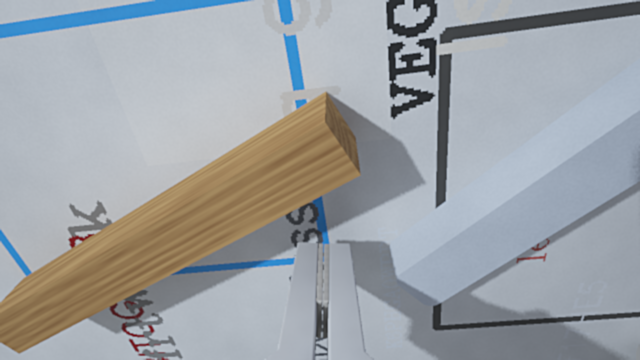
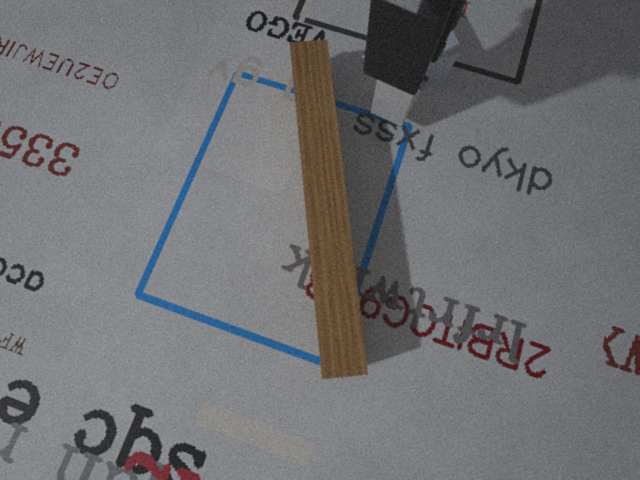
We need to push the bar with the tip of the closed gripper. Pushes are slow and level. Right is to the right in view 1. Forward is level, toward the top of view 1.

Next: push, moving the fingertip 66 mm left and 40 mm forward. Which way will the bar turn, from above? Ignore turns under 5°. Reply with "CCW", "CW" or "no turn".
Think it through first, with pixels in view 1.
The push goes from (323, 261) to (103, 157).
In view 1, it goes mostly left.
The center of mass is at (154, 238).
The push's line passes above the center of mass.
Pushing left, above the center of mass, turns it counterclockwise.
Answer: CCW

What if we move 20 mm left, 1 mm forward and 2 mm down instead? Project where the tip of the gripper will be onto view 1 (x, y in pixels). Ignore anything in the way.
(268, 253)

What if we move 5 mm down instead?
(323, 251)

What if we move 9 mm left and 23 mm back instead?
(300, 305)

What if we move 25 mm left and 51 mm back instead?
(264, 349)

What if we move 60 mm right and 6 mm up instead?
(503, 277)

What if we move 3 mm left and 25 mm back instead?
(316, 309)
